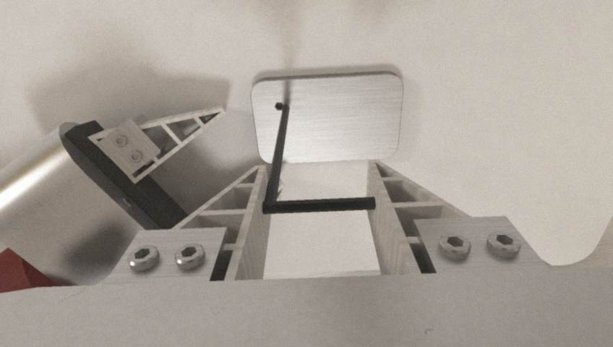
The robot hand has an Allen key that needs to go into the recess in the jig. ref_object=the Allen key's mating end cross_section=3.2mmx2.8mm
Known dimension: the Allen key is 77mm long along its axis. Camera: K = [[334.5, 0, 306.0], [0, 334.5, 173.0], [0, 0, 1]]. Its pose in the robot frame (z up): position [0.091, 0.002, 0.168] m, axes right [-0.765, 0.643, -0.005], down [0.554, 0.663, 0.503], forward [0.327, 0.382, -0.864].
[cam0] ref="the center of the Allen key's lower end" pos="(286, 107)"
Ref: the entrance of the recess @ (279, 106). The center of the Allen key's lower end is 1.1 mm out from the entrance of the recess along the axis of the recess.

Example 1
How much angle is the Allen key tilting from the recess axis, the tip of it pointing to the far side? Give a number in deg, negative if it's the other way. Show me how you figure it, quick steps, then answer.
If it were straight, the Allen key would be seen about 19° from end-on
It's seen about 19° from end-on
Its rear end leans 19 - 19 = 0°
=> 0
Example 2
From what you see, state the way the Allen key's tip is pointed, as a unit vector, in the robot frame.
[0.00, 0.00, -1.00]
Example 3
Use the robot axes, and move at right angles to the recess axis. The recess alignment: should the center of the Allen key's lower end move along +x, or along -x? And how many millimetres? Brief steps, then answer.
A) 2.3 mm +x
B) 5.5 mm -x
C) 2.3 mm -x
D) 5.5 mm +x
Move right ≈ -3.1 mm, along [-0.60, 0.80, 0.00]
Move to the far side ≈ 0.5 mm, along [0.80, 0.60, 0.00]
x: -3.1 × -0.6 + 0.5 × 0.8 = 2.3 mm
=> A
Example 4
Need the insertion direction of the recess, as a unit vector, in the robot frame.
[0.00, 0.00, -1.00]
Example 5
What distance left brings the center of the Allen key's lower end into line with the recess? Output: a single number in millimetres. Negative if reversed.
3.1
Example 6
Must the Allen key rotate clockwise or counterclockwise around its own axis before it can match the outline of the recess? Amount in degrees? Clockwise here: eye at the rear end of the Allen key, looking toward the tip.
Unclear from this view: probably between 13° clockwise and 21° counterclockwise. A closer look or another angle would help.
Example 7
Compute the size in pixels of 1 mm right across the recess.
2.2
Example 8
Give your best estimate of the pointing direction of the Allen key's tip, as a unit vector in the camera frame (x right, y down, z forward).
[0.00, -0.50, 0.86]
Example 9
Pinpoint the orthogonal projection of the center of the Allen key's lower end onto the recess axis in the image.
(279, 107)
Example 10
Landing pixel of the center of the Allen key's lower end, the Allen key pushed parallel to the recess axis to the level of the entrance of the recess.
(286, 106)
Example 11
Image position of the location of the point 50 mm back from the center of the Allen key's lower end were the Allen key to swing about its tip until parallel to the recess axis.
(277, 160)
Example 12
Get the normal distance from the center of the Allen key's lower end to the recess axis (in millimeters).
3.2 mm
